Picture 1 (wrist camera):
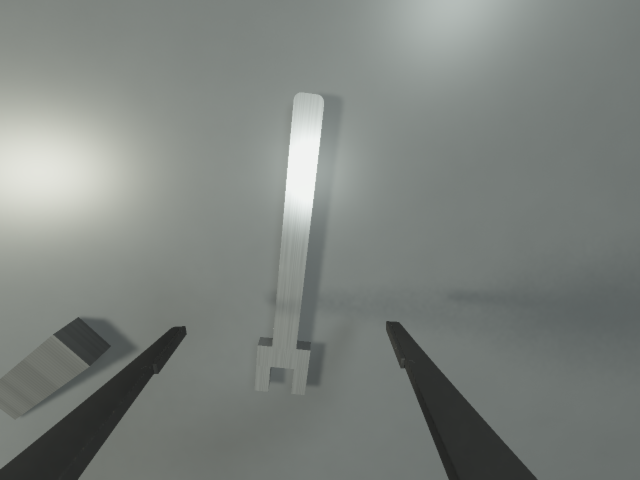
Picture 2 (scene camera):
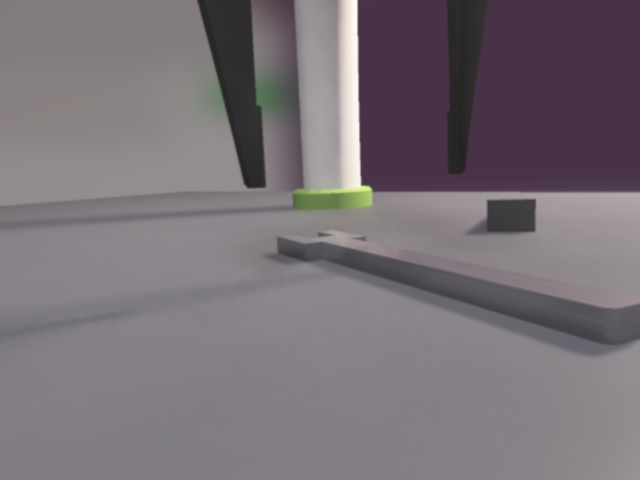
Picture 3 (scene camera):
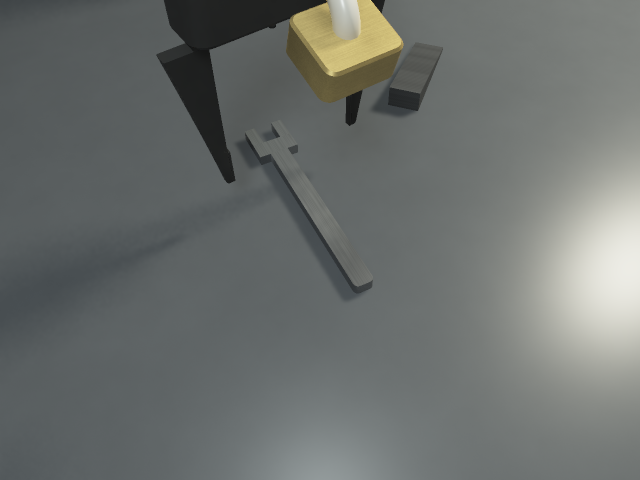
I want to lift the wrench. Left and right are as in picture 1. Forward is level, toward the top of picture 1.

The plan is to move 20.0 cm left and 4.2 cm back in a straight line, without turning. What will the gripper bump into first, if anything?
Nothing
